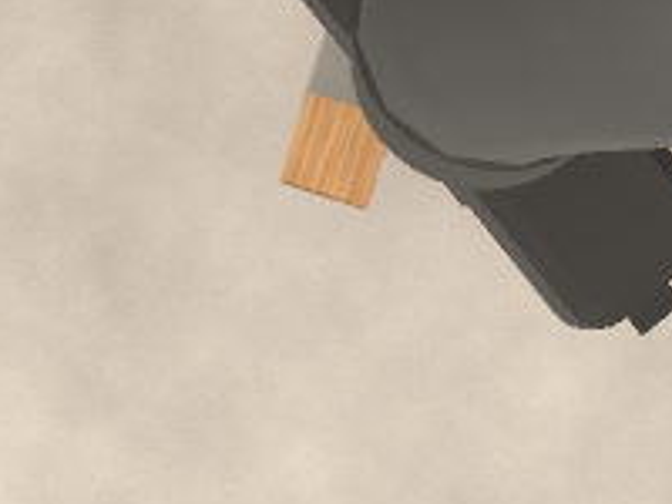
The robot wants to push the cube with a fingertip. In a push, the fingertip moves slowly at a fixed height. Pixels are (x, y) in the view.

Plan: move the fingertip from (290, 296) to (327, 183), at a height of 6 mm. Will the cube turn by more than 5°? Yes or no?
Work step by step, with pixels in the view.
In the view, it goes mostly up.
The center of mass is at (338, 152).
The push's line passes through the center of mass.
Pushing up, through the center of mass, slides it with almost no turn.
Answer: No
